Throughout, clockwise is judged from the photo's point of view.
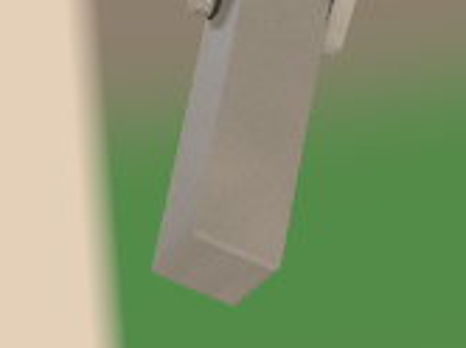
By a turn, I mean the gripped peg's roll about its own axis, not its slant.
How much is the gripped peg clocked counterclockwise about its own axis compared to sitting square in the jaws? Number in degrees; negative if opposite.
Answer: -10.0
